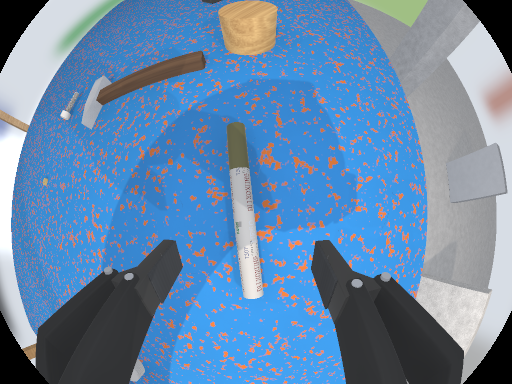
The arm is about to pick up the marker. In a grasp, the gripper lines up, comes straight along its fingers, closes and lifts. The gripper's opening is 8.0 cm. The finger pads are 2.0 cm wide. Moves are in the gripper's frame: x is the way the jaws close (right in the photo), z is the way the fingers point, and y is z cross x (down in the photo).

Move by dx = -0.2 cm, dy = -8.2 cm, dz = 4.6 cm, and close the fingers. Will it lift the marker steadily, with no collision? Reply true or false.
false

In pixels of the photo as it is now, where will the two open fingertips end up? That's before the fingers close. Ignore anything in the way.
[189, 120] and [297, 115]

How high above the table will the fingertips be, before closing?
3.5 cm

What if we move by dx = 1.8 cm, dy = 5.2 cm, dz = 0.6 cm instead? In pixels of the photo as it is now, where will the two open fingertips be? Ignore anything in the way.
[220, 302] and [322, 299]

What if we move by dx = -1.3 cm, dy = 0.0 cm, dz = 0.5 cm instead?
[165, 248] and [289, 252]
